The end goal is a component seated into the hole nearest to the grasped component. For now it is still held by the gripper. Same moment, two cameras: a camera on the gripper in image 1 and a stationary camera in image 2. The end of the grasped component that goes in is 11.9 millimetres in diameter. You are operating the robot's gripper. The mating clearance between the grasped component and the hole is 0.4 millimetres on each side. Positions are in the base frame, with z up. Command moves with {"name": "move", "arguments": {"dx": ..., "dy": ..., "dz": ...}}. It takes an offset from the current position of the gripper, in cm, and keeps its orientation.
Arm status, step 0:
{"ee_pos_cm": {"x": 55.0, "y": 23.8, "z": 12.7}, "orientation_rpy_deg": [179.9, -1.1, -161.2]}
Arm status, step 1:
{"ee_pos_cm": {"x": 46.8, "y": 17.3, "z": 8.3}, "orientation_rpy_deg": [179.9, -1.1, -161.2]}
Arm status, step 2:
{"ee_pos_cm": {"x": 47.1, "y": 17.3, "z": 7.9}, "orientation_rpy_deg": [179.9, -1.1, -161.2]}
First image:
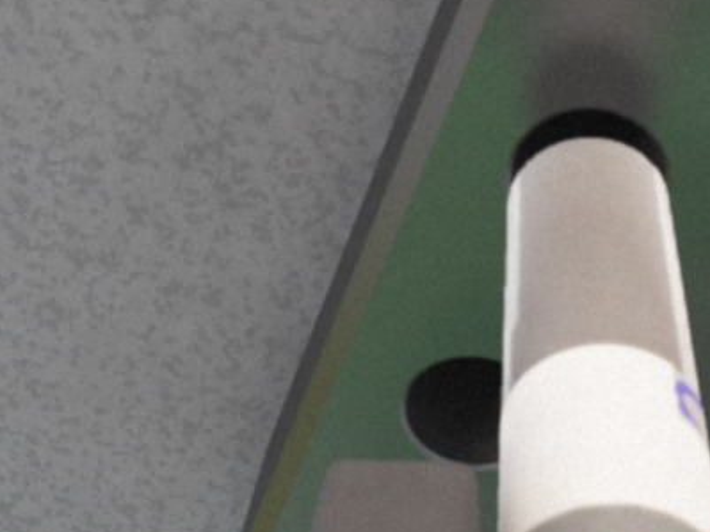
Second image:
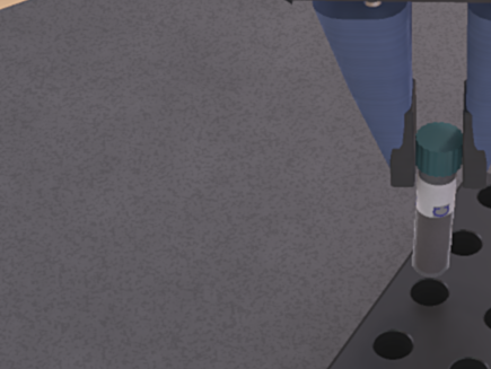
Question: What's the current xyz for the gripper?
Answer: {"x": 47.1, "y": 17.3, "z": 7.9}
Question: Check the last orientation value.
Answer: [179.9, -1.1, -161.2]
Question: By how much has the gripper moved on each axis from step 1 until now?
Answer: {"x": 0.3, "y": 0.0, "z": -0.4}
